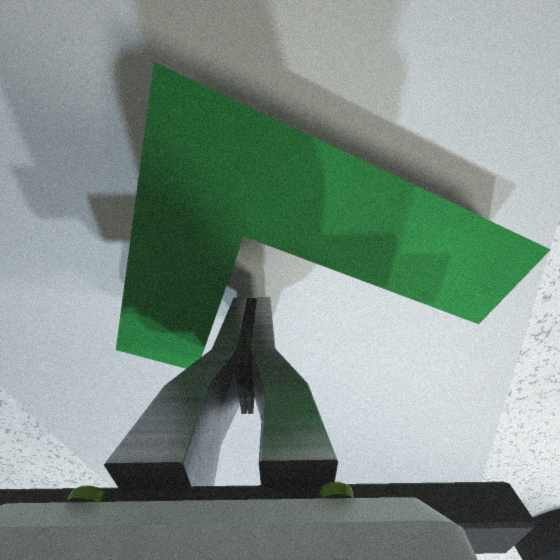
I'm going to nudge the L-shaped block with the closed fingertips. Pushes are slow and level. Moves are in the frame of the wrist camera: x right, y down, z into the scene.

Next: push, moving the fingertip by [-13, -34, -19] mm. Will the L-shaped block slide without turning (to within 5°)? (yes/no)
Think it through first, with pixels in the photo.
The push goes from [253, 320] to [201, 212].
In the photo, it goes mostly up.
The center of mass is at [286, 237].
The push's line passes left of the center of mass.
Pushing up, left of the center of mass, turns it clockwise.
Answer: no
